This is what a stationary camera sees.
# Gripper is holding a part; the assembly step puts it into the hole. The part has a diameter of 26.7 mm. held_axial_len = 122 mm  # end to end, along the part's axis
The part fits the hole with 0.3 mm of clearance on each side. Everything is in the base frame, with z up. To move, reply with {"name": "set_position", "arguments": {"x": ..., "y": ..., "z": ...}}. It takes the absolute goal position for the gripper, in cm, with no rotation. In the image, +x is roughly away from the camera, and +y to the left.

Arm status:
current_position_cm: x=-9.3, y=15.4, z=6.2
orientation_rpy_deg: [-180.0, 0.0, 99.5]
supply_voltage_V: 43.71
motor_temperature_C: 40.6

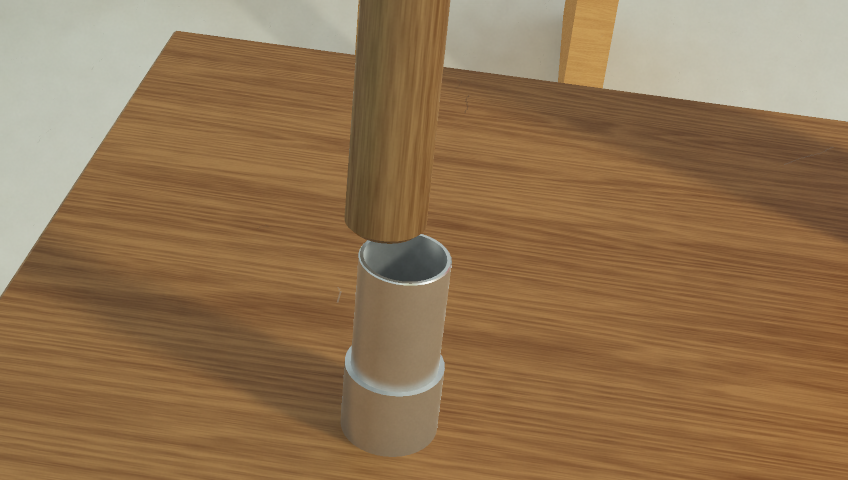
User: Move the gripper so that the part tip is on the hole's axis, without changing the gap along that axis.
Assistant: {"name": "set_position", "arguments": {"x": -9.8, "y": 14.6, "z": 6.2}}
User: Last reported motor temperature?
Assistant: 40.6 C
